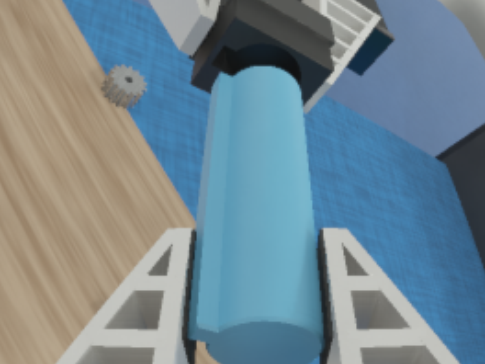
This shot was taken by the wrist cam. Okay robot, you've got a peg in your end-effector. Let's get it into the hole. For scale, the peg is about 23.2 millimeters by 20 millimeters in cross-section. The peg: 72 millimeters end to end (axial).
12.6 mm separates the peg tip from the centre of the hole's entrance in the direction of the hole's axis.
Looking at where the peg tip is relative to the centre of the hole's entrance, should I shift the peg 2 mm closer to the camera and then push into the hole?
No. That move goes the wrong way. Turn the peg 6 degrees clockwise, as seen from its back end. Move the peg 2 mm farther from the camera. Then guide it straight in.
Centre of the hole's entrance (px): [261, 77]
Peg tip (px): [262, 97]
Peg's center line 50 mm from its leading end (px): [263, 246]
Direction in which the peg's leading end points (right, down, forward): [-0.02, -0.77, 0.64]
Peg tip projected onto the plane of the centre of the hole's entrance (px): [262, 71]
